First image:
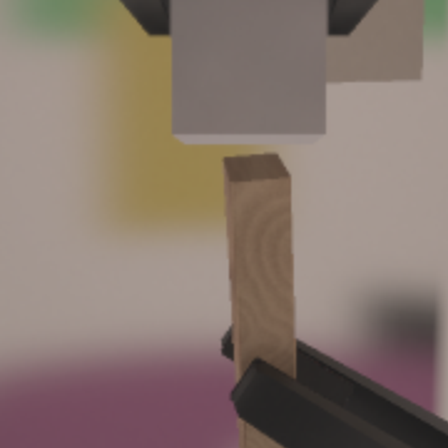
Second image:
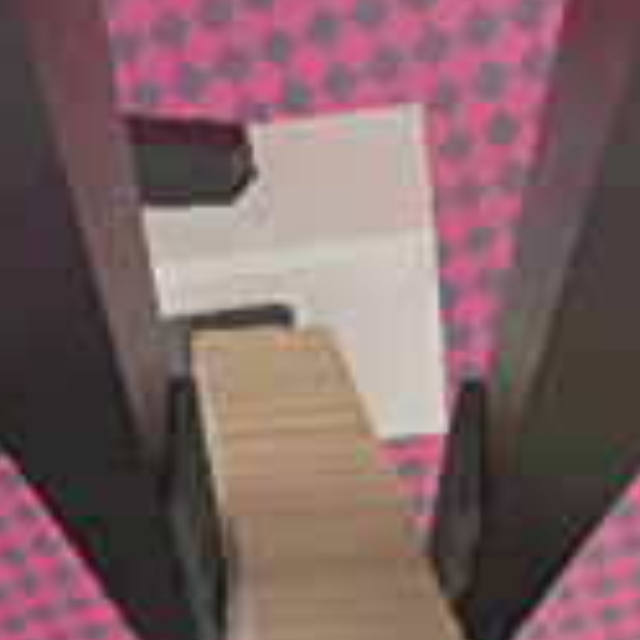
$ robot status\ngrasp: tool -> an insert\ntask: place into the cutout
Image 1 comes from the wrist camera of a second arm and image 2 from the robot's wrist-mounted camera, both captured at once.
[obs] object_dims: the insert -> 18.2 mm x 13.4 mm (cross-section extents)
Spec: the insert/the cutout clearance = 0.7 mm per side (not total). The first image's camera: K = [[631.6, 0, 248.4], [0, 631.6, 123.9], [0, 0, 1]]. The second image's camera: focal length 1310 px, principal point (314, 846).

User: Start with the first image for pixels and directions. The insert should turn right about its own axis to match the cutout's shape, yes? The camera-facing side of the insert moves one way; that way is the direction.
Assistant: No
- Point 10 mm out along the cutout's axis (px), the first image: (248, 176)
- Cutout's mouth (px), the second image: (227, 367)
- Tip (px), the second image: (264, 380)

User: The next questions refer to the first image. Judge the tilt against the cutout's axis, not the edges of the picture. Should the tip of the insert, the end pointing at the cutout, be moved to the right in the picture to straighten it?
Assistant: Yes

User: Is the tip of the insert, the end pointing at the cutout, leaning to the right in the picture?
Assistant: No
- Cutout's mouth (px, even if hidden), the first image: (248, 131)
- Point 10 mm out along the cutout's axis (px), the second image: (222, 400)
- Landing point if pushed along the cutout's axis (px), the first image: (255, 128)

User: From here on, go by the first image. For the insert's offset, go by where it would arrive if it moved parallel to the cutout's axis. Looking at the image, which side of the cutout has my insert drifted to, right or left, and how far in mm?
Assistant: Right, 1 mm

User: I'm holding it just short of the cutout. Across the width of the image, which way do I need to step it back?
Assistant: To the left.

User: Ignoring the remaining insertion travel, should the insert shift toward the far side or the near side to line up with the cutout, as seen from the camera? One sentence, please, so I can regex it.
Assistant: It should shift toward the near side.

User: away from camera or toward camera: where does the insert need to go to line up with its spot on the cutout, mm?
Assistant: toward camera, 6 mm
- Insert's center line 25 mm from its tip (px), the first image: (259, 266)
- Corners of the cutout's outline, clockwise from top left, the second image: (146, 322), (291, 305), (305, 410), (168, 425)
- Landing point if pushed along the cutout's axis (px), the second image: (268, 351)
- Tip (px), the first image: (254, 166)

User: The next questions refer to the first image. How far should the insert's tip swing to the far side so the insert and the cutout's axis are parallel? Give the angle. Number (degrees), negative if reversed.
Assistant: 10

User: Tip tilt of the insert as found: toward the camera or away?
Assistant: As found, the tip is tilted 10° toward the camera.
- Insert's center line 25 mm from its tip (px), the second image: (288, 462)

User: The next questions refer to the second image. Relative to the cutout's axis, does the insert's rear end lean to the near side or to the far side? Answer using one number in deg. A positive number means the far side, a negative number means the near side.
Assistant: -5

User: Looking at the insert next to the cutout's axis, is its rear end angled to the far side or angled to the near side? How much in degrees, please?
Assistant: 5° to the near side
